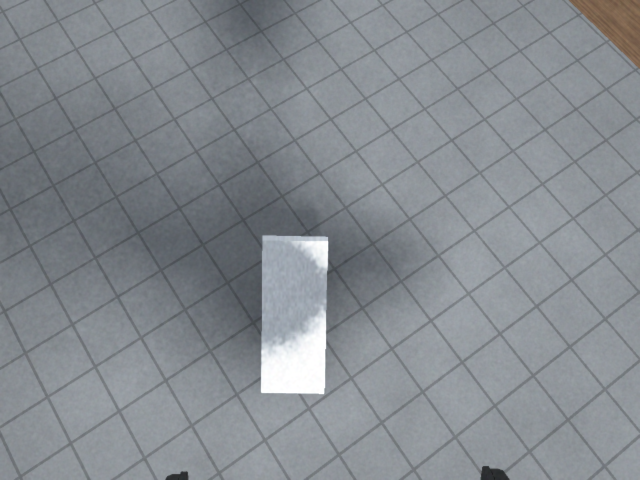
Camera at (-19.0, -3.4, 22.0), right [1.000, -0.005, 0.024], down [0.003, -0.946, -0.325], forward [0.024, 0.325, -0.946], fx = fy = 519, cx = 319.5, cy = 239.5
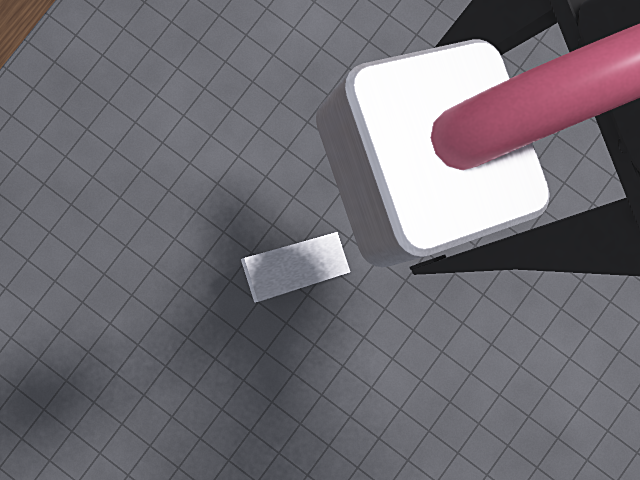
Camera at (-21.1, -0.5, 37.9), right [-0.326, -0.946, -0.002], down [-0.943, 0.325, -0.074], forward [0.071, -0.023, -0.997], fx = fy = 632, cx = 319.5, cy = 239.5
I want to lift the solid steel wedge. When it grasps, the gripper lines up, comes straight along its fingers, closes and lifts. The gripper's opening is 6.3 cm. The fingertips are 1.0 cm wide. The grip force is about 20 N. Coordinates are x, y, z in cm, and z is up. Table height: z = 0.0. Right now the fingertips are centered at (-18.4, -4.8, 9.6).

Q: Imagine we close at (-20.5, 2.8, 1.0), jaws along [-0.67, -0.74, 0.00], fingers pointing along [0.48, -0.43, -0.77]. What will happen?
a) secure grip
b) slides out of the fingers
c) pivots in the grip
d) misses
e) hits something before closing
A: b
